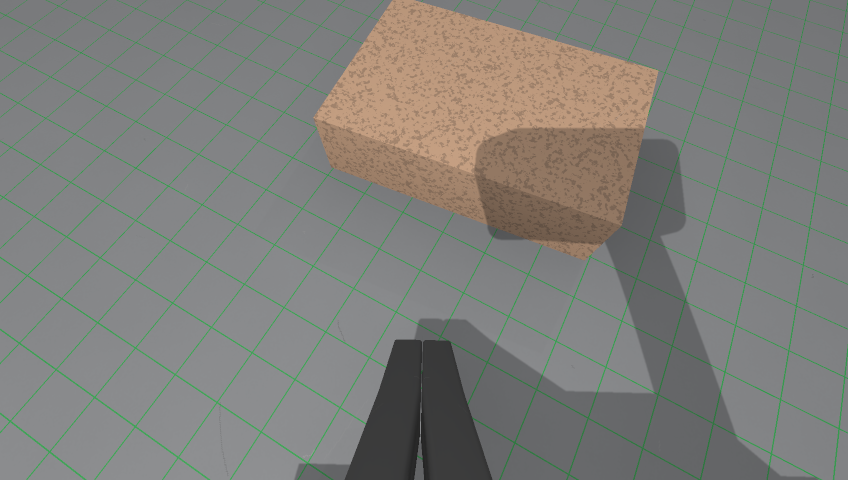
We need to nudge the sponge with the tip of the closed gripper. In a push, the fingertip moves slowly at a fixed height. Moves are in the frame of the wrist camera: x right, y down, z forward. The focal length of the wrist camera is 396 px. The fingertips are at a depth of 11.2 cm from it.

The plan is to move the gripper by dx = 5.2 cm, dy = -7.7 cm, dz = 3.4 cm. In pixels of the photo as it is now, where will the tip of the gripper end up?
[563, 125]

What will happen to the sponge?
It slides, and turns counterclockwise by about 40° (seen from above).
